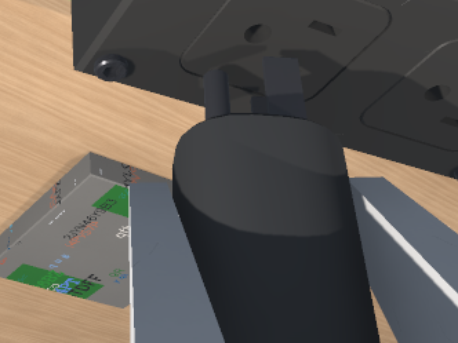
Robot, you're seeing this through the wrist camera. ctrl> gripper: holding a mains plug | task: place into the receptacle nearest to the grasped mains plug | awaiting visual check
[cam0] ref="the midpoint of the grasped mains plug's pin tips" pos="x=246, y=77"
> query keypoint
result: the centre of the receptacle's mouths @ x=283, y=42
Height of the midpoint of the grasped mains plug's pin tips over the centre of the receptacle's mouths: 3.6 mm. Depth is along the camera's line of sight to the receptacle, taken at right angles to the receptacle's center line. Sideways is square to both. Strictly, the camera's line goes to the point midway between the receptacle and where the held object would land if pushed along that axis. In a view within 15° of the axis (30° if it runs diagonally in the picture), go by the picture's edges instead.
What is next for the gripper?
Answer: Swing the mains plug's tail end 7° right, pivoting on its leading end. Twist it 25° clockwise, as seen from its tail end. Move the mains plug 8.6 mm right and 3.1 mm closer to the camera. Then slide it straight in.
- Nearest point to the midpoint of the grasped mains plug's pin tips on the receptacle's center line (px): x=287, y=56
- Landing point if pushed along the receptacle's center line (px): x=242, y=63
